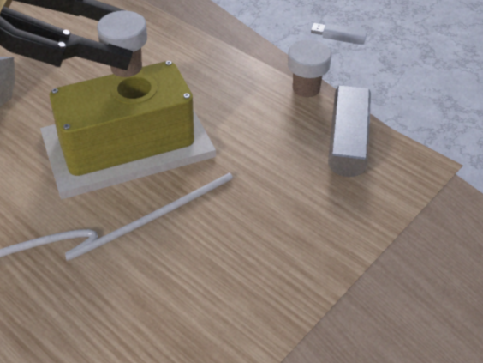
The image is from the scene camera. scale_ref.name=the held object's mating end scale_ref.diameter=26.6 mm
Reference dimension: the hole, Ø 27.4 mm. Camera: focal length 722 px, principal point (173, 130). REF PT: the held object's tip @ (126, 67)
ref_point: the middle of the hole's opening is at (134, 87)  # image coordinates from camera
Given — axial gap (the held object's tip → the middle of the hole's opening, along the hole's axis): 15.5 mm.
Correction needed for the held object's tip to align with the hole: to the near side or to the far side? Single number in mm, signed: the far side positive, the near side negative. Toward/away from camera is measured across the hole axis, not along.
-7.3

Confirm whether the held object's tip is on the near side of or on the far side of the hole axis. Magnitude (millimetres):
far side, 7.3 mm

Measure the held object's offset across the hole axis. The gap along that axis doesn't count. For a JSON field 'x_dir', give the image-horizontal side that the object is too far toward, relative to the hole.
left

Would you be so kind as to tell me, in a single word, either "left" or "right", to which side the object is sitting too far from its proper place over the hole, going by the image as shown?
left
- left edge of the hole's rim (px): (117, 89)
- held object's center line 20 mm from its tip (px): (124, 46)
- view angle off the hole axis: 51 degrees
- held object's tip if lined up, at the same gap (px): (132, 72)
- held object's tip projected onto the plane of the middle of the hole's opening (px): (128, 82)
